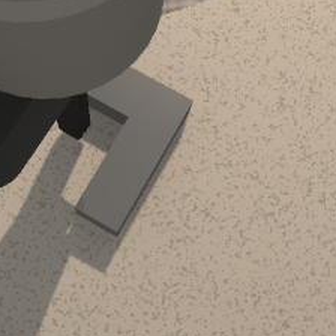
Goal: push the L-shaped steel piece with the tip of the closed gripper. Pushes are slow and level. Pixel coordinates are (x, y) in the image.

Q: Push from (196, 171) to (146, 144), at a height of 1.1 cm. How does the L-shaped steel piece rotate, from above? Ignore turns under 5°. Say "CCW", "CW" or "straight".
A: straight
